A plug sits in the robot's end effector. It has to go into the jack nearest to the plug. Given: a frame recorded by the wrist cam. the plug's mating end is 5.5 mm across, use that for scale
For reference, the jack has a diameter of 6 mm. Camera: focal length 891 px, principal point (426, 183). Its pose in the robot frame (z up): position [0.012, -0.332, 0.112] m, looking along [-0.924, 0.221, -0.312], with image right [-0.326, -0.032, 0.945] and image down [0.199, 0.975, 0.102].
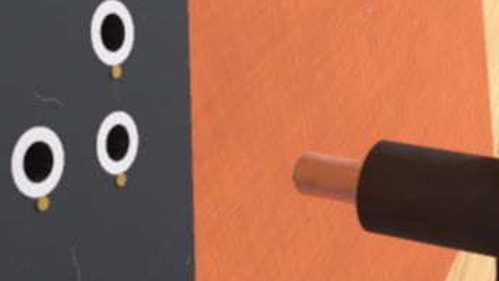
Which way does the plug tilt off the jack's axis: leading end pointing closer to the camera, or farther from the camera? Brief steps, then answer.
If it were straight, the plug would be seen about 64° from end-on
It's seen about 60° from end-on
Its rear end leans 64 - 60 = 4° closer to the camera, so its leading end points farther from the camera
Final answer: farther
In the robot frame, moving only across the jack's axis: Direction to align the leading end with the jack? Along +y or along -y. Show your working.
Move down in the image ≈ 2.5 mm, along [0.25, 0.97, 0.00]
Move farther from the camera ≈ -3.2 mm, along [-0.97, 0.25, 0.00]
y: 2.5 × 0.97 + -3.2 × 0.25 = 1.6 mm
Final answer: +y
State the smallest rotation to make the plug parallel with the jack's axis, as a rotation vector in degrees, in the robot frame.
[3, -4, 0]
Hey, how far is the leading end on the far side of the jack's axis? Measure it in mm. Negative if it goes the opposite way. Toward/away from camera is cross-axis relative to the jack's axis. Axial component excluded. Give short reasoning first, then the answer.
Leading end at (300, 172), jack at (38, 162)
Gap along the axis ≈ 38.2 mm
Pushed straight in, it lands at (56, 145)
Its miss has a component of 16.3 px farther from the camera
Scale that way ≈ 5.14 px/mm
Offset = 16.3 / 5.14 = 3.2 mm
Final answer: 3.2
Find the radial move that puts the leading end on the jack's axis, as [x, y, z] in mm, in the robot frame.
[3.7, 1.7, 0.0]
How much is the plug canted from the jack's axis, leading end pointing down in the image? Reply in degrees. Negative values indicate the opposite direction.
-3
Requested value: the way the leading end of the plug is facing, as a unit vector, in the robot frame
[-0.07, -0.04, -1.00]
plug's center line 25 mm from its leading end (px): (484, 205)
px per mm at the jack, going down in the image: 7.3
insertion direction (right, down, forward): [-0.94, -0.10, 0.31]
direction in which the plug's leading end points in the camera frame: [-0.92, -0.16, 0.37]
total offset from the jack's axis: 4.1 mm
